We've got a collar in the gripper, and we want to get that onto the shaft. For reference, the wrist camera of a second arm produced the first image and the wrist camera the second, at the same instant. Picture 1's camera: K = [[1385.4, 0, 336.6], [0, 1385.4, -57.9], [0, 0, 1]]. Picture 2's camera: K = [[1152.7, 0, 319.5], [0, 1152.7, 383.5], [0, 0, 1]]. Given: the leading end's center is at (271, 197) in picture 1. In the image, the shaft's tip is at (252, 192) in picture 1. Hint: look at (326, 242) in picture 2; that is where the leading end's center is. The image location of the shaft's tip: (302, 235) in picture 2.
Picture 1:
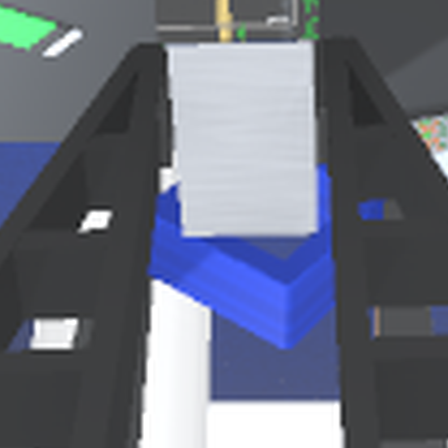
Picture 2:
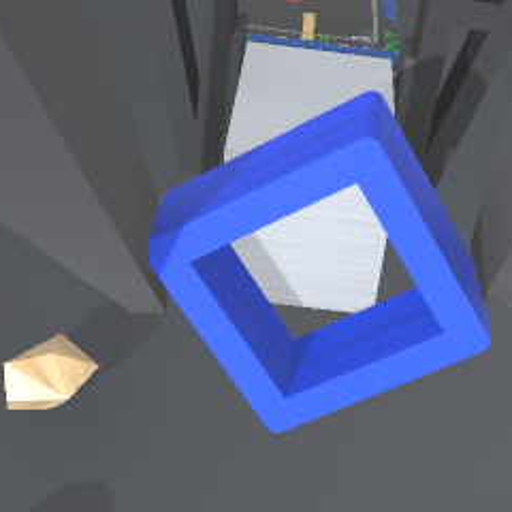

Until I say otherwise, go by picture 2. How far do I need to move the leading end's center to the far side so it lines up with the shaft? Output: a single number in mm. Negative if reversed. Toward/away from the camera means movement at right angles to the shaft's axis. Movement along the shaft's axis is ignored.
-0.1
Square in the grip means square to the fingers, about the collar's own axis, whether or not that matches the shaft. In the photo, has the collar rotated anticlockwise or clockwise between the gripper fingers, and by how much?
It has rotated 29° anticlockwise between the fingers.
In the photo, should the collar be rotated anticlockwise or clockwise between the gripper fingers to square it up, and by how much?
It should be rotated 29° clockwise between the fingers.
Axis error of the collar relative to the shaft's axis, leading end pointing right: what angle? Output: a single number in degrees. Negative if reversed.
+3
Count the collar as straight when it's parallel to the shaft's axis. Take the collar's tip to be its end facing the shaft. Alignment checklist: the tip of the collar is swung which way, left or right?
right
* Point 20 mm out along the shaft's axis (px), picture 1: (258, 298)
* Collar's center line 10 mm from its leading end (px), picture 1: (270, 251)
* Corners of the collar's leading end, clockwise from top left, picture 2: (158, 195), (377, 84), (488, 288), (282, 374)
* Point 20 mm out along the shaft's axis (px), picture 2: (294, 339)
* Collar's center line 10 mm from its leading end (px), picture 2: (319, 291)
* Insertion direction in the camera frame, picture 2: [0.03, -0.60, 0.80]
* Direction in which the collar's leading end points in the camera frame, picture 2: [0.07, -0.59, 0.80]
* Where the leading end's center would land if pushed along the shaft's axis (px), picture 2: (326, 238)
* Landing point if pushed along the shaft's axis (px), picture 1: (270, 192)
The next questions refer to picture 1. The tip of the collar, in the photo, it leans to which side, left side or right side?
right
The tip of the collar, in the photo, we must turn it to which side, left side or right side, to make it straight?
left
